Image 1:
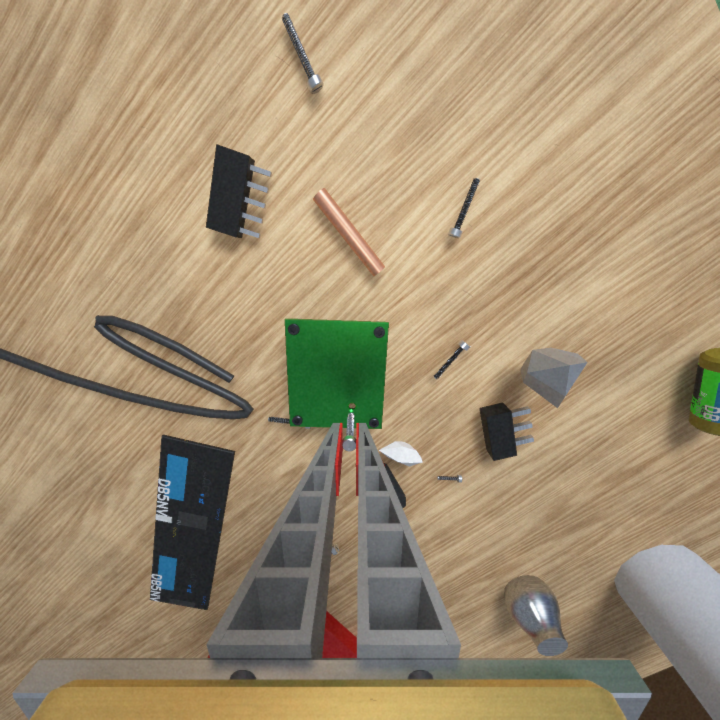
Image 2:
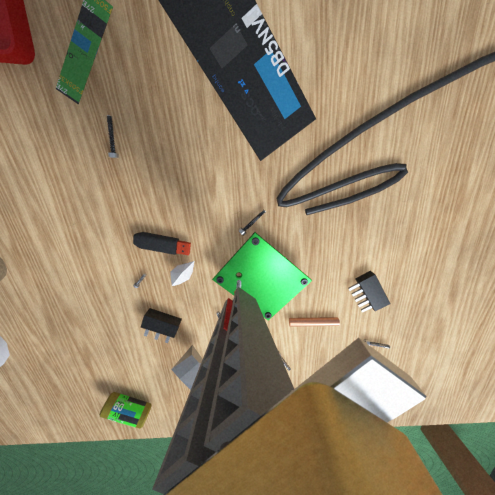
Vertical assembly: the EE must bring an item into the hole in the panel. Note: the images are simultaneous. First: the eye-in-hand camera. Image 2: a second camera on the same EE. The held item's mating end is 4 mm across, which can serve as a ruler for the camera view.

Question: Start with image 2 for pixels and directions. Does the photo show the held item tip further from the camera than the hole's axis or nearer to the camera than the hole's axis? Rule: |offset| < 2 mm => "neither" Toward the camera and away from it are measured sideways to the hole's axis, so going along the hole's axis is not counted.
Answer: neither
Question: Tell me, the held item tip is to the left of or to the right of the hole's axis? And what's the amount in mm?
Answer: 0.7 mm right
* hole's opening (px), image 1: (352, 407)
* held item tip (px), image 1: (351, 415)
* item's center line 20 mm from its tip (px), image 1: (350, 434)
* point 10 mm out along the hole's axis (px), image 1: (351, 415)
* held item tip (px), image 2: (239, 281)
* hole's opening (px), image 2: (238, 275)
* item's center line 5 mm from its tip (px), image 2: (238, 284)
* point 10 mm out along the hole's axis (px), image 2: (238, 280)
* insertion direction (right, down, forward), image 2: [0.00, -0.34, 0.94]
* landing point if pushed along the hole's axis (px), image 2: (239, 275)
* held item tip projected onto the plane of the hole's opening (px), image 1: (351, 406)
